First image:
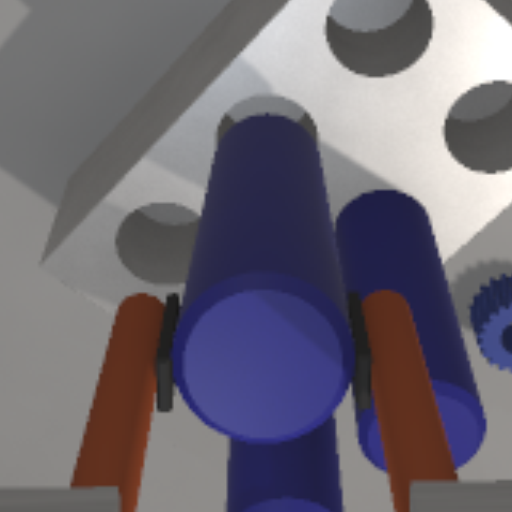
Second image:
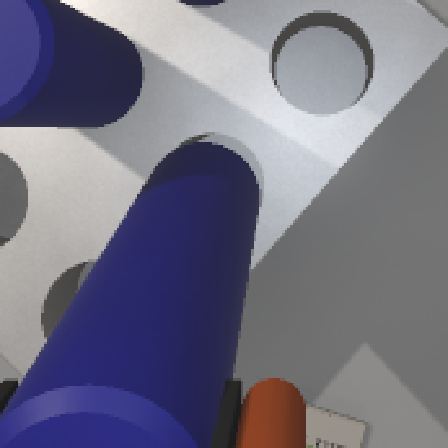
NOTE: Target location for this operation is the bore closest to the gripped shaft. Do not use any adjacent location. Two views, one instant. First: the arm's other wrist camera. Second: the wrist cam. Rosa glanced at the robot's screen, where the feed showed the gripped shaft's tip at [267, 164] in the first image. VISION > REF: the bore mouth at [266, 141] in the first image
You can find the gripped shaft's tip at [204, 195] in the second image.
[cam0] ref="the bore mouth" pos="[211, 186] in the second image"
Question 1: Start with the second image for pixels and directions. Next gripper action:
Tilt the gripped shaft's back end 14° up in the image, pivoting on its tip. Shift the gripped shaft 0.0012 m up in the image. Then guide it straight in.
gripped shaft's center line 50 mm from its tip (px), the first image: [265, 227]
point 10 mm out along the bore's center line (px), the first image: [267, 159]
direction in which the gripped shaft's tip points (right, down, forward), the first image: [-0.01, -0.20, 0.98]
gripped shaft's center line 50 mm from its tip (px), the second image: [172, 279]
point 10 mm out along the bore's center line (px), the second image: [206, 189]
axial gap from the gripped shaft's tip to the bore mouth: 0.0151 m
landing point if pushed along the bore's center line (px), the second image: [211, 191]
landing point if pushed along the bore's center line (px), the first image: [266, 137]
